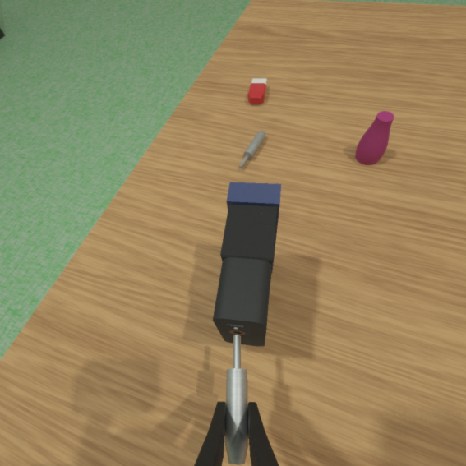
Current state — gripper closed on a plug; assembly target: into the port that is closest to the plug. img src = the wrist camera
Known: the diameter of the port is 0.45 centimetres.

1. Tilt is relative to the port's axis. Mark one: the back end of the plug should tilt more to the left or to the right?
left
